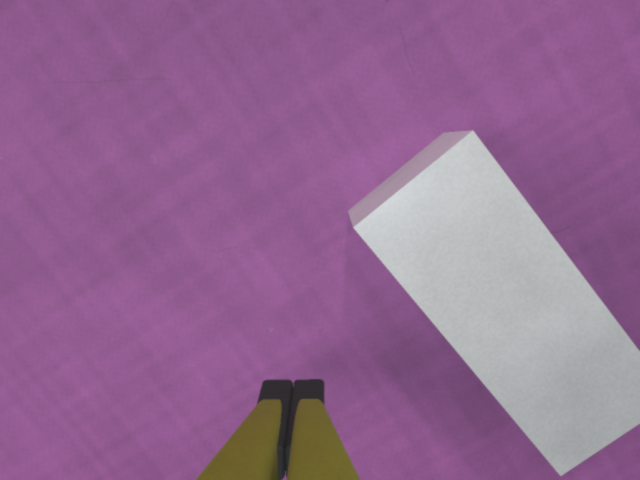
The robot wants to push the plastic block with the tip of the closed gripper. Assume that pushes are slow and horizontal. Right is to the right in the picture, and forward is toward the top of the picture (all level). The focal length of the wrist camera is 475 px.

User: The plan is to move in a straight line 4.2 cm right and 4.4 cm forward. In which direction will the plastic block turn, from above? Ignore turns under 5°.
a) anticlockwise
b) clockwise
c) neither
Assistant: b

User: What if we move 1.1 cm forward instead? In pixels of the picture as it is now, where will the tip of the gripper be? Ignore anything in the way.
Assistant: (293, 354)

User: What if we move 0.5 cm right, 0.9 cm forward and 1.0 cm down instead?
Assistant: (312, 348)
